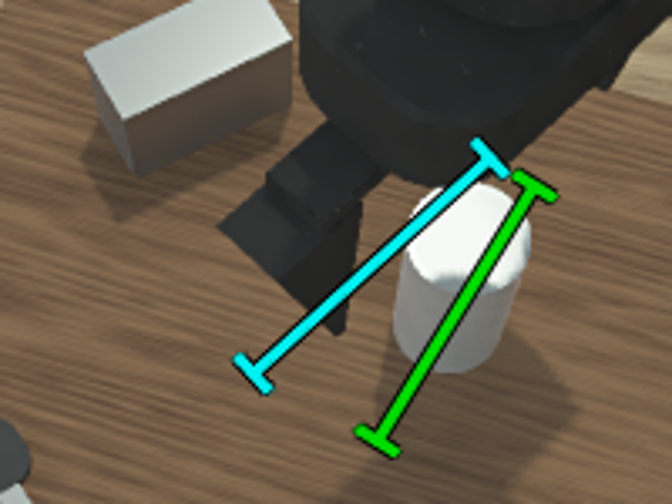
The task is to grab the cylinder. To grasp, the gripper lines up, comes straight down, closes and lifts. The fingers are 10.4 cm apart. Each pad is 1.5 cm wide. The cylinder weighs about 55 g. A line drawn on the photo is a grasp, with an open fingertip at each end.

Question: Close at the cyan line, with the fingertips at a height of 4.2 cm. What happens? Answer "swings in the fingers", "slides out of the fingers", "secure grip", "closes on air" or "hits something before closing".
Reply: slides out of the fingers
